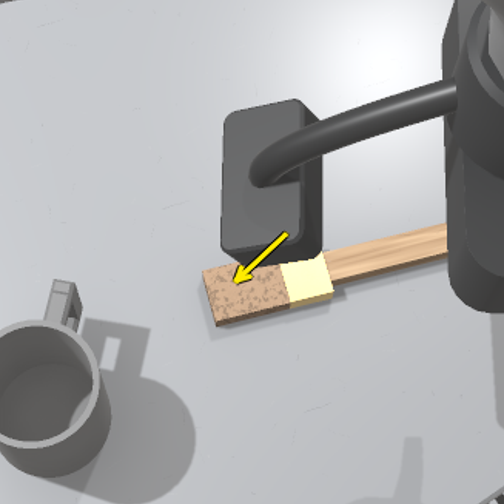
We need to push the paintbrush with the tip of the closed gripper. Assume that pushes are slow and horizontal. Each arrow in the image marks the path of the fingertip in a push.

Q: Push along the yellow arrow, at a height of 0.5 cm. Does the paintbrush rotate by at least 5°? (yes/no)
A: yes
